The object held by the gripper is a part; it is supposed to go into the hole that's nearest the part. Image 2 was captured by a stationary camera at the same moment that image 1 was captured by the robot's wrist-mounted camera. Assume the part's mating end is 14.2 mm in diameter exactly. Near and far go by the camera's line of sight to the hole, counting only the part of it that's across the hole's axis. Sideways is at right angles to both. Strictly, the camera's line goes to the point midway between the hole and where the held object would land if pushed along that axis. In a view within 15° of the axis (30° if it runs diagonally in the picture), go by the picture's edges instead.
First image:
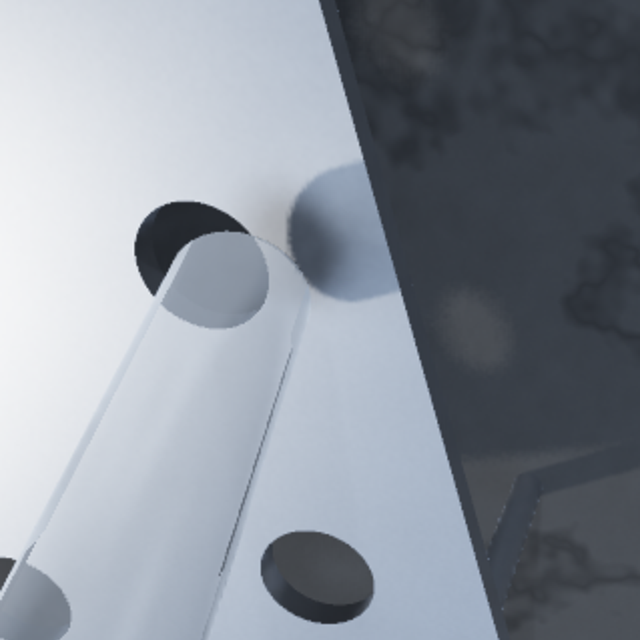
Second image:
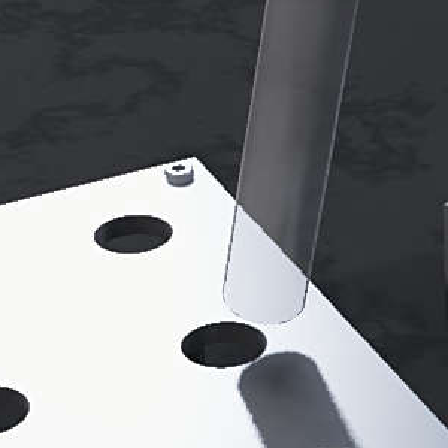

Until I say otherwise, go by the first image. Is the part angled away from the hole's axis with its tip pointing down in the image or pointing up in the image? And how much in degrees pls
up, 11°
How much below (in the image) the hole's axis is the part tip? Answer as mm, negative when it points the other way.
+4.4
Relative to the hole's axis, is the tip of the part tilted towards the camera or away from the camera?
away
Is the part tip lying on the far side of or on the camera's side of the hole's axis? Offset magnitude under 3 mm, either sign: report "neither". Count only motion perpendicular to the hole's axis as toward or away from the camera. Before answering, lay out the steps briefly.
The first image: tip at [242, 289], hole at [202, 266]
The second image: tip at [262, 302], hole at [223, 344]
Let g be the gap along the axis, d the offset away from the first image's camera, and s the offset downward in the first image
s ≈ 4.4 mm
In the first image it looks -1.3 mm out along the axis: 0.53 g + 0.85 d - 0.02 s = -1.3
In the second image it looks 6.6 mm out along the axis: 0.84 g - 0.43 d - 0.33 s = 6.6
Solving: g = 6.7 mm, d = -5.6 mm
Answer: camera's side
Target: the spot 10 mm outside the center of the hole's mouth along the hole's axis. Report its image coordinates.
[163, 300]
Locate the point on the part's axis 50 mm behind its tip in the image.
[115, 599]
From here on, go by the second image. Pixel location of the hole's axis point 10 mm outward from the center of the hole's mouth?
[220, 293]
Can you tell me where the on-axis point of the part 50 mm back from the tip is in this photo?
[305, 44]
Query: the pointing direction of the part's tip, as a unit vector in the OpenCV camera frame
[-0.12, 0.86, 0.50]
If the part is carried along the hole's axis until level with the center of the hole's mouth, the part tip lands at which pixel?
[264, 336]
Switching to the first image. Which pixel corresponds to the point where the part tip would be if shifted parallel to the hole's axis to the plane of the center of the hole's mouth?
[265, 267]
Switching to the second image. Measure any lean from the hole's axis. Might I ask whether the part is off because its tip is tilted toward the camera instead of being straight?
No
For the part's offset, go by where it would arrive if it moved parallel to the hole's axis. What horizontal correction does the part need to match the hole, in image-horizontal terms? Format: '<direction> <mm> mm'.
left 6.9 mm
